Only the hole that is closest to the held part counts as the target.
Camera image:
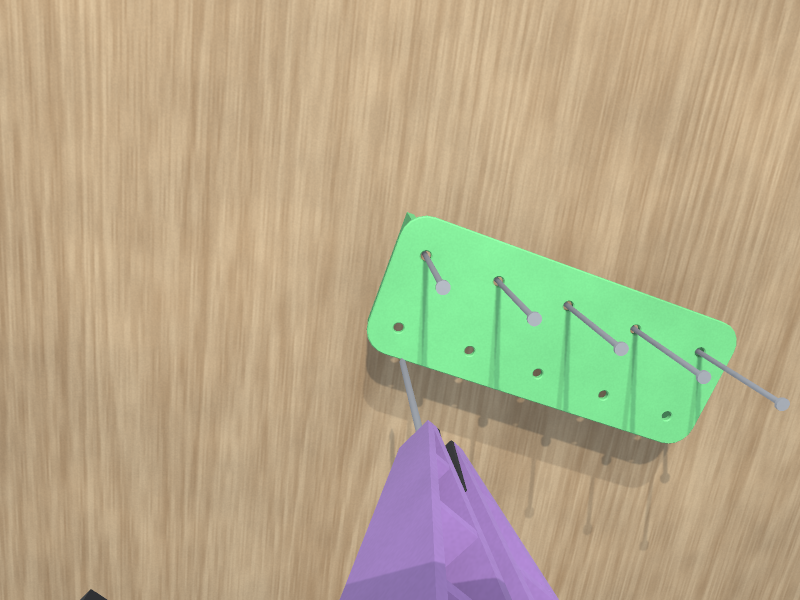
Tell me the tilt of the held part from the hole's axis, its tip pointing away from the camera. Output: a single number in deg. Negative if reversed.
-2

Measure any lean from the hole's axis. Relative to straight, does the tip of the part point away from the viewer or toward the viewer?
toward

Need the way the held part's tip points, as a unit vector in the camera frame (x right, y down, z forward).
[-0.09, -0.30, 0.95]

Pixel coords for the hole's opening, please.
(398, 328)

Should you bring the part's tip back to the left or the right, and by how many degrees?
The right, 2°

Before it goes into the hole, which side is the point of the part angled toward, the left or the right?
It's angled toward the left.

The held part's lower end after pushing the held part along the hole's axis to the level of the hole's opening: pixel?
(396, 329)

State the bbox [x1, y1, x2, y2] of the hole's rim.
[393, 323, 403, 332]

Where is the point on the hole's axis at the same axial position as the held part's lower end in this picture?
(404, 357)

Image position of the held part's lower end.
(401, 358)

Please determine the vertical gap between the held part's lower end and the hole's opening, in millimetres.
29 mm

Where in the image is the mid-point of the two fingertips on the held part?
(430, 448)

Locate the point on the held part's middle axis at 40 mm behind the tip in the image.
(417, 421)
